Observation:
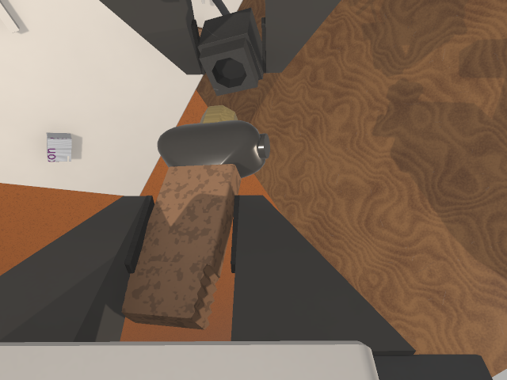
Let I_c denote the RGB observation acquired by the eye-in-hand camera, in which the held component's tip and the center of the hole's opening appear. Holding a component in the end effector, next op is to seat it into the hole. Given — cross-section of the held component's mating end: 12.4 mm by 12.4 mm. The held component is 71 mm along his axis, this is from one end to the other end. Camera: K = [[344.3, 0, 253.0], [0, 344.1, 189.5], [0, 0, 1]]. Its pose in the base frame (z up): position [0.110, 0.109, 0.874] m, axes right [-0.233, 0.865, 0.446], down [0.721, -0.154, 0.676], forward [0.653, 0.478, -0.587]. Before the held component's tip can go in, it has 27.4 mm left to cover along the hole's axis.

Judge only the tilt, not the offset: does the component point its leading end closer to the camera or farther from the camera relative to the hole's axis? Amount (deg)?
Closer, 2.5°
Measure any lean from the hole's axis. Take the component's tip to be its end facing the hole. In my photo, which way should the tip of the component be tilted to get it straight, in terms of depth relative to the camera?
Away from the camera
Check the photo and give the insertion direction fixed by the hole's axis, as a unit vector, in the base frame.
[-0.20, 0.47, -0.86]
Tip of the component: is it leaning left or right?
Right.
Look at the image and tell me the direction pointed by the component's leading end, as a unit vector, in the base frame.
[-0.24, 0.53, -0.81]
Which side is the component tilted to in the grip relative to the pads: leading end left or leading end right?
Right
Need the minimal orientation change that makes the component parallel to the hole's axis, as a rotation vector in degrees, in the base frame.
[-4, -3, 0]
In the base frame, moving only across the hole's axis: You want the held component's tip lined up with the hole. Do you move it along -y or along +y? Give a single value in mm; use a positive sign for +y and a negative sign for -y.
0
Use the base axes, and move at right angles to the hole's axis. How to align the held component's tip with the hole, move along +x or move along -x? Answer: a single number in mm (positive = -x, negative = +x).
0
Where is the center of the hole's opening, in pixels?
(229, 73)
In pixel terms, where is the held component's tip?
(221, 118)
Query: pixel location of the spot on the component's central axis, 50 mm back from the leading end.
(183, 244)
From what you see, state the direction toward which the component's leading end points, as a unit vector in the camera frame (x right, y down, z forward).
[0.15, -0.80, 0.58]
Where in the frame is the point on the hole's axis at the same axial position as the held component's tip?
(220, 118)
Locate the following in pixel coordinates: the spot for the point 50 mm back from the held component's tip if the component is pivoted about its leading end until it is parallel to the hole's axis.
(198, 243)
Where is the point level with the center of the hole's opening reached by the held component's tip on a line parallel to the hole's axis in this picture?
(229, 73)
